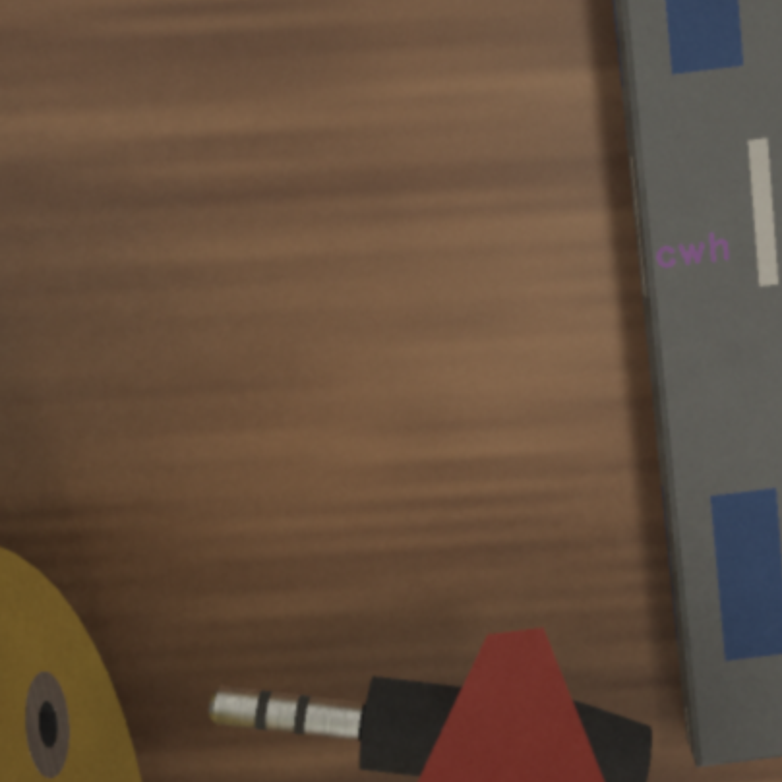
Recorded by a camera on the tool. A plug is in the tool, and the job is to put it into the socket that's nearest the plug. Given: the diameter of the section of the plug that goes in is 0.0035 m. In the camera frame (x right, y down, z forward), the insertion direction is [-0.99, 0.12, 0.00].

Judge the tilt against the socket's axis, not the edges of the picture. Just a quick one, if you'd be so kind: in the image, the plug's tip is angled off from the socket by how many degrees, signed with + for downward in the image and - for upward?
-13.8°
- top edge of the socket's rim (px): (46, 700)

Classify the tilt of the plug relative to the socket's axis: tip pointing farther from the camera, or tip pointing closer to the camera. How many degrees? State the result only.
3.6 degrees closer
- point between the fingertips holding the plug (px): (527, 720)
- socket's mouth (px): (47, 724)

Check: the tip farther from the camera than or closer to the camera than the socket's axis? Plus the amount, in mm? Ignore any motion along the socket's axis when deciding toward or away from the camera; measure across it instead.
0 mm
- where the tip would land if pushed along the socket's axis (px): (47, 724)
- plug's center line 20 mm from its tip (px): (432, 730)
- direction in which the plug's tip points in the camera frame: [-0.99, -0.12, -0.03]

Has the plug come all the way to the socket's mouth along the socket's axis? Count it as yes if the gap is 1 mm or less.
no
